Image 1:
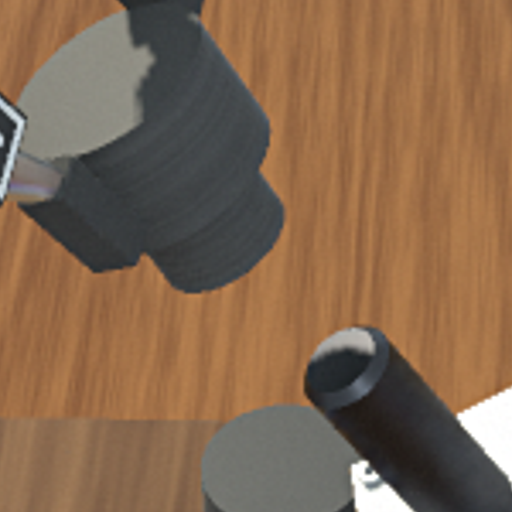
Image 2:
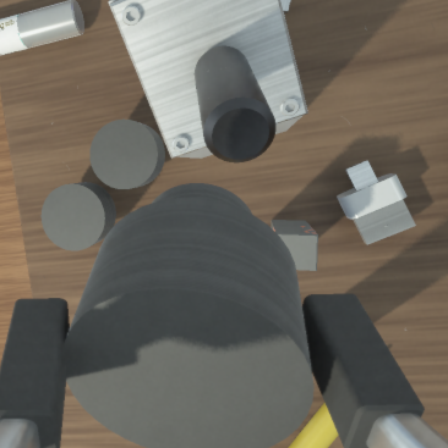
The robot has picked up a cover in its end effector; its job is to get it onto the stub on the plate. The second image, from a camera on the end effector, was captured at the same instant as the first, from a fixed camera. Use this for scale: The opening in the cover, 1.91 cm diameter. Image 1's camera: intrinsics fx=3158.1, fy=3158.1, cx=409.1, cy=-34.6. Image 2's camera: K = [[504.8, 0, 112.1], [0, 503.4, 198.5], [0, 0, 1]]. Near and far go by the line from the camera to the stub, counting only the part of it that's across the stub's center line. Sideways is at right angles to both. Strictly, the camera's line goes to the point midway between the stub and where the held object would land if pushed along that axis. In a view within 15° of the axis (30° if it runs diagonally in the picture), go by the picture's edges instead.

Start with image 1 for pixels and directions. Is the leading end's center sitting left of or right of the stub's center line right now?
left
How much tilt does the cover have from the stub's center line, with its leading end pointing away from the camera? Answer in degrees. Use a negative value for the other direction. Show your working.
Leading end at (225, 242)
30 mm back along its center line: (139, 125)
If it were straight, that would be at (133, 140)
The difference has a component of 8.6 px farther from the camera
At about 3.33 px/mm, that's 8.6 / 3.33 = 2.6 mm
Its rear end leans asin(2.6 / 30) = 5° that way, so its leading end points closer to the camera
Answer: -5
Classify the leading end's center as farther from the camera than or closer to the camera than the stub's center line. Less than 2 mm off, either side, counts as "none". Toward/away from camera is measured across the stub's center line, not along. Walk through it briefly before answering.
Image 1: leading end at (225, 242), stub at (340, 360)
Image 2: leading end at (198, 230), stub at (240, 134)
Let g be the gap along the axis, d the offset away from image 1's camera, and s the offset to the right in image 1
s ≈ -1.1 mm
In image 1 it looks 29.2 mm out along the axis: 0.76 g + 0.65 d = 29.2
In image 2 it looks -14.5 mm across the axis (right is positive): -0.91 d - 0.41 s = -14.5
Solving: g = 24.4 mm, d = 16.4 mm
Answer: farther
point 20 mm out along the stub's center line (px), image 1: (282, 296)
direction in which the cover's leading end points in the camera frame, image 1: [0.47, 0.72, 0.51]
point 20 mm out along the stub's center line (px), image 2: (252, 173)
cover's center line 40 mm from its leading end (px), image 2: (182, 376)
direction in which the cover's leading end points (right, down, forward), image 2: [0.21, -0.52, 0.83]
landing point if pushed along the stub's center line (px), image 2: (193, 177)
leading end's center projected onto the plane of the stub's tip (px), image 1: (296, 320)
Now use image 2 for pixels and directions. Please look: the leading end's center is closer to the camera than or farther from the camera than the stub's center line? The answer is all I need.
farther
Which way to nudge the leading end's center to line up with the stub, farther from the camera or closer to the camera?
closer
